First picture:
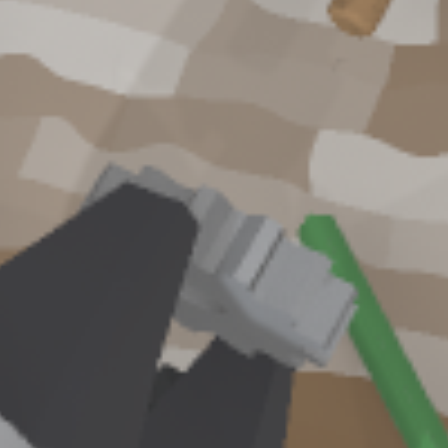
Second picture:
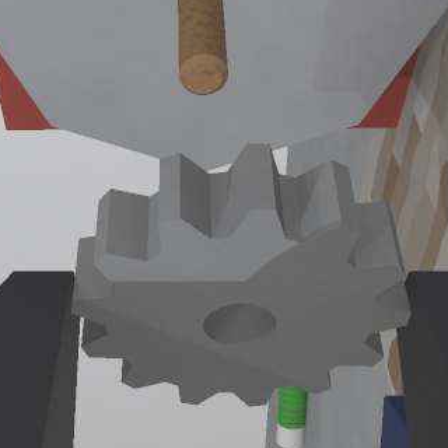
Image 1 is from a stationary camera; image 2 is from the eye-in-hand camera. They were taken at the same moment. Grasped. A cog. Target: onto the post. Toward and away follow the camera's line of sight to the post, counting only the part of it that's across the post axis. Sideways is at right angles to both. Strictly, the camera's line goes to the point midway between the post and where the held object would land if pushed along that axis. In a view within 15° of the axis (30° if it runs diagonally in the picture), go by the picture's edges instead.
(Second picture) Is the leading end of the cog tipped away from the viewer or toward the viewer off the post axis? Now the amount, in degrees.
0°
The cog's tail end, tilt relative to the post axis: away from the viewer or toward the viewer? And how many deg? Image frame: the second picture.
0°
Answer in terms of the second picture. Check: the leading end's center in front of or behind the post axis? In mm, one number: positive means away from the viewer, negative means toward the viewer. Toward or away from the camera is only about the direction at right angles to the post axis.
+1.9
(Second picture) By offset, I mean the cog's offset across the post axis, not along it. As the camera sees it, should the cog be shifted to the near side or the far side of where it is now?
the near side
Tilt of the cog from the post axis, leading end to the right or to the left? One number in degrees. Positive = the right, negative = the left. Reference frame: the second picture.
+1
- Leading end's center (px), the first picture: (230, 239)
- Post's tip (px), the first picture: (347, 26)
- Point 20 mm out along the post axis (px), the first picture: (292, 124)
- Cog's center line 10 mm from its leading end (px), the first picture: (201, 291)
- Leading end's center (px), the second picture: (236, 263)
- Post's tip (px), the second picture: (203, 79)
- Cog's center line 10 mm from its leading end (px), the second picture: (239, 318)
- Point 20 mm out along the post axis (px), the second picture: (207, 156)
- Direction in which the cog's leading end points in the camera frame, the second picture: [0.00, -0.81, 0.59]
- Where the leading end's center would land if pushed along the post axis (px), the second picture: (224, 86)
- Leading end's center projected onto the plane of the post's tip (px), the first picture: (344, 34)
